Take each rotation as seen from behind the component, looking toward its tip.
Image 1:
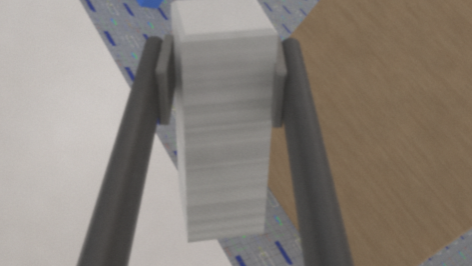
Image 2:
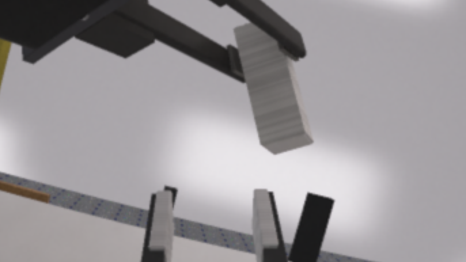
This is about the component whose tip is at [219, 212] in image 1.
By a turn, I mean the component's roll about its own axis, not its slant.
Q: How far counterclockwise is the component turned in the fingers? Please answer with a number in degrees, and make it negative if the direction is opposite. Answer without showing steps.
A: 12

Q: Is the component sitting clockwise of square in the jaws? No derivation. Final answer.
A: No
